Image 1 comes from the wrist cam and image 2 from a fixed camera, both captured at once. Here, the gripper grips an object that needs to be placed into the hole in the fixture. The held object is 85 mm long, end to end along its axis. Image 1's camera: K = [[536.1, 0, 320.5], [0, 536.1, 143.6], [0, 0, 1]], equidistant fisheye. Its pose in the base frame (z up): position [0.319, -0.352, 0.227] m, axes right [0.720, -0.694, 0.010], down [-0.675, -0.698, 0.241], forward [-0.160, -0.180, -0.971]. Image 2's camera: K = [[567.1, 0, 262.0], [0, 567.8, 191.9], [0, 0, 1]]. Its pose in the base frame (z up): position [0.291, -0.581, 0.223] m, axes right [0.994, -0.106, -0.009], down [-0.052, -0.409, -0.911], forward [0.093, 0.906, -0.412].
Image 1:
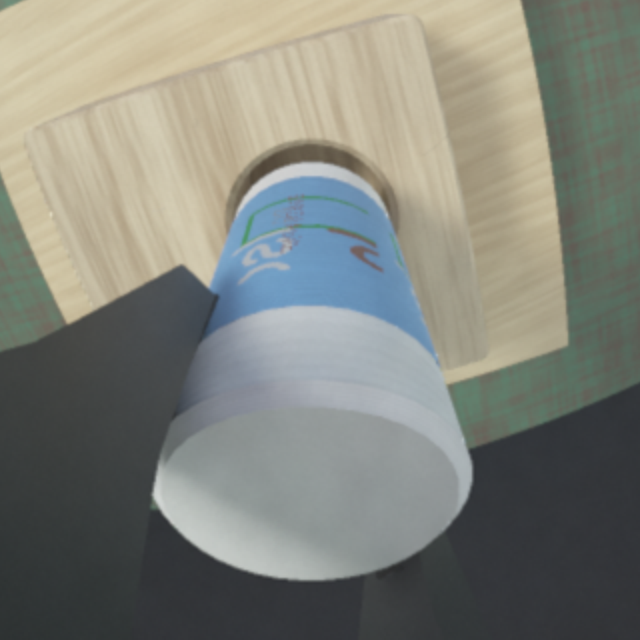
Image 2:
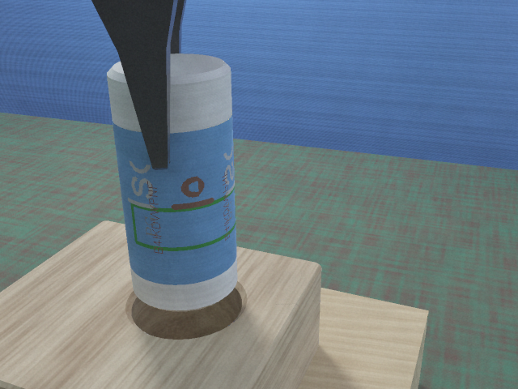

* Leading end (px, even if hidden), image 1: (312, 235)
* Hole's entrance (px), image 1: (311, 224)
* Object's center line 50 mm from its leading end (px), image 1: (311, 350)
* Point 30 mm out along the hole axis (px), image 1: (311, 275)
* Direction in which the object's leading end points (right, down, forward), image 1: [-0.01, -0.24, 0.97]
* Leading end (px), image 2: (186, 283)
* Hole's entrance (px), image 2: (187, 300)
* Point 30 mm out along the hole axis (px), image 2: (181, 233)
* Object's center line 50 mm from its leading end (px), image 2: (176, 164)
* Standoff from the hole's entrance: 7.9 mm
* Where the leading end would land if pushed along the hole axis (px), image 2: (187, 300)
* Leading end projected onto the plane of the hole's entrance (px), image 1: (312, 223)
